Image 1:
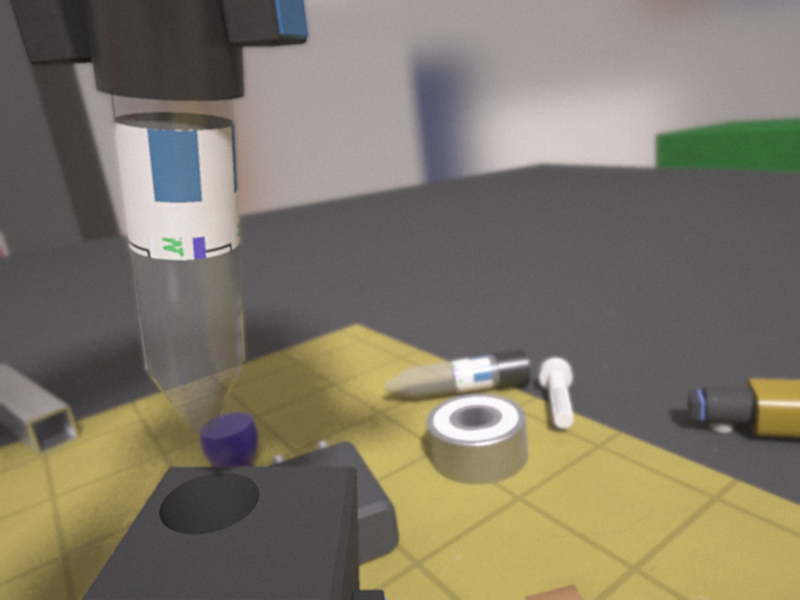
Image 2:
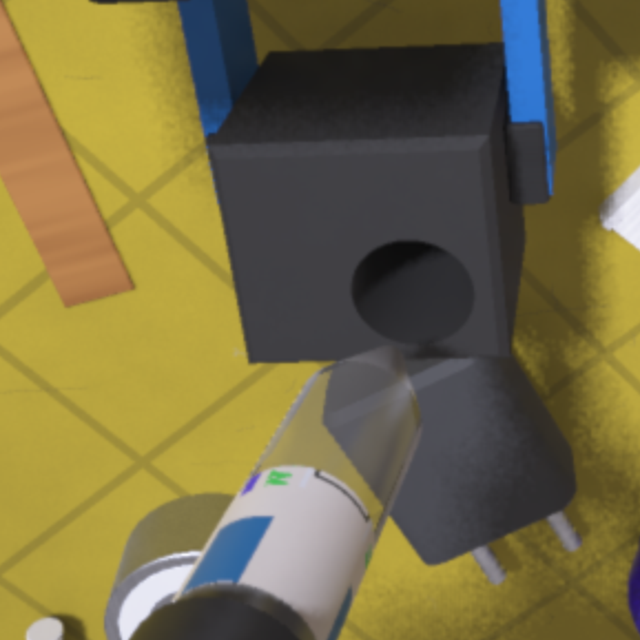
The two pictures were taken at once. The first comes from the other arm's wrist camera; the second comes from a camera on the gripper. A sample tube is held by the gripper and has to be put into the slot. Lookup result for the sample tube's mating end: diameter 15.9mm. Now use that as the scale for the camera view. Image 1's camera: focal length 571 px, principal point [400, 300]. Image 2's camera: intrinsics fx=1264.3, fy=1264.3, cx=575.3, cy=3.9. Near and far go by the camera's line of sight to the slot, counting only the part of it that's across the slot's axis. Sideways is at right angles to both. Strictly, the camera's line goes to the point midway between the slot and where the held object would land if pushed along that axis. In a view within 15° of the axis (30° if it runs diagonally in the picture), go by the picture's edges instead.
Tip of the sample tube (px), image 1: [202, 427]
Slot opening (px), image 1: [210, 501]
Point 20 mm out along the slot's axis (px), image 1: [199, 407]
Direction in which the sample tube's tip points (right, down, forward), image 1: [-0.08, 0.90, 0.42]
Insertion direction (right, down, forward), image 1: [0.00, 0.95, 0.31]
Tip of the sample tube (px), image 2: [389, 358]
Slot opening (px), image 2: [412, 293]
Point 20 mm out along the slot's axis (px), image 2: [389, 381]
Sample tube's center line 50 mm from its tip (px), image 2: [252, 628]
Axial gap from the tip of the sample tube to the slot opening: 16.4 mm
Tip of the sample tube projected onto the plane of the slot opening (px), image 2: [408, 288]
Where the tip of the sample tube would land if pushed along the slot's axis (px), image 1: [211, 504]

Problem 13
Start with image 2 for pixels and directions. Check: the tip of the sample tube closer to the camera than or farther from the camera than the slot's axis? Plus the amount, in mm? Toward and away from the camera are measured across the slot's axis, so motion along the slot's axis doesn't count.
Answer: Closer, 0.7 mm

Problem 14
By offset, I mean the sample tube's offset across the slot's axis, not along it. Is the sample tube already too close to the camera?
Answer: Yes

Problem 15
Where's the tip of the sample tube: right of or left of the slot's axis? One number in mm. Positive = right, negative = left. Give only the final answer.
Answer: -0.7

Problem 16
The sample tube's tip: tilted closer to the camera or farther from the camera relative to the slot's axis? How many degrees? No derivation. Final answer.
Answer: Farther, 6°

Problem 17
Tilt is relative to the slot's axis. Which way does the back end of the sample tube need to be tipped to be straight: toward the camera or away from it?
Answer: The back end needs to be tipped away from the camera.

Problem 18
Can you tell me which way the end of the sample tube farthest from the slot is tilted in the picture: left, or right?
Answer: Left

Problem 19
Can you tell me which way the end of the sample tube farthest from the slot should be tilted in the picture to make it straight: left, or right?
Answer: Right

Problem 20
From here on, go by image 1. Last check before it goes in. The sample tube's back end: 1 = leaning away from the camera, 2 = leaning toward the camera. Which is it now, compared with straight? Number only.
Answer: 2

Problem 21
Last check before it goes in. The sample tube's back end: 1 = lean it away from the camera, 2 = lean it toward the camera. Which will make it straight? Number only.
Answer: 1
